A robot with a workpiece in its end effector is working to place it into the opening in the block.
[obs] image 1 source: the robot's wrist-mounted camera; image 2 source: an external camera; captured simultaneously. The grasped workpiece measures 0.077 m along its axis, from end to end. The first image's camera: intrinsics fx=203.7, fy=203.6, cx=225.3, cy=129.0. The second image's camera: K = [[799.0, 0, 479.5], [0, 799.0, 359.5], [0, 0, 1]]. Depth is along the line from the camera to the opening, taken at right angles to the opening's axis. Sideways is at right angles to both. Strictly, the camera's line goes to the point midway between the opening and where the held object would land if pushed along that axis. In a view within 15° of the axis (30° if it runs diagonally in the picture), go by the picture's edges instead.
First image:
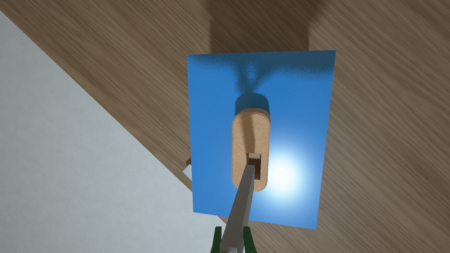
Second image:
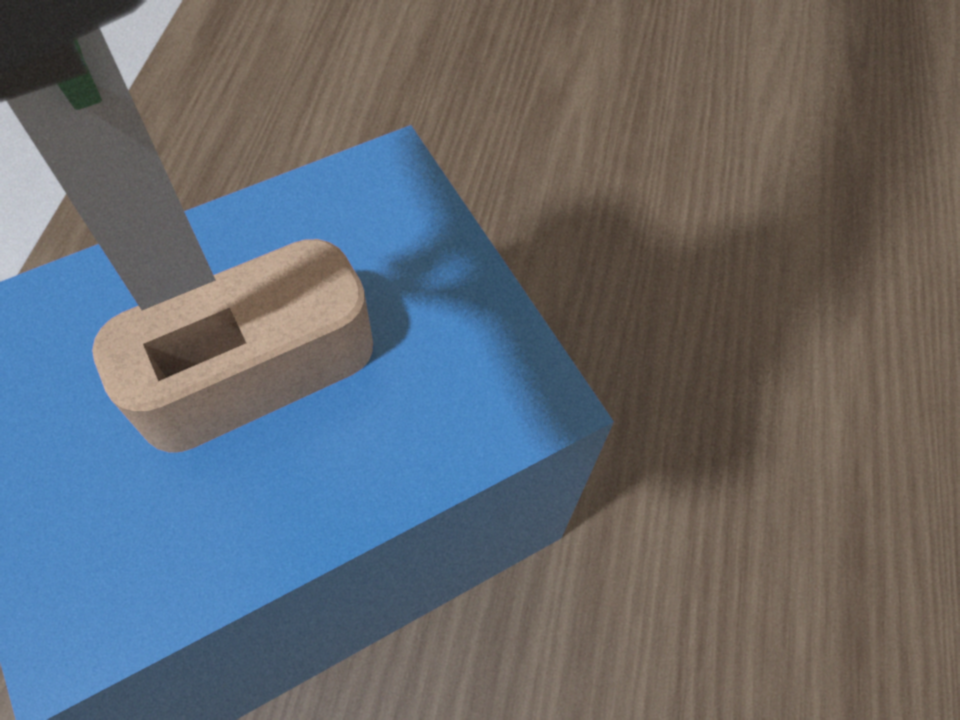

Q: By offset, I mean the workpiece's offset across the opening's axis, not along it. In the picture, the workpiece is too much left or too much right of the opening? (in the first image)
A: Too much left

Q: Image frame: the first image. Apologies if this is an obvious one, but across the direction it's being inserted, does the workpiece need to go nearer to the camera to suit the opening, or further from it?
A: further

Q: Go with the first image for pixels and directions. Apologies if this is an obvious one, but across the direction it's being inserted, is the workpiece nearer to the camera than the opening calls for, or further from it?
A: nearer
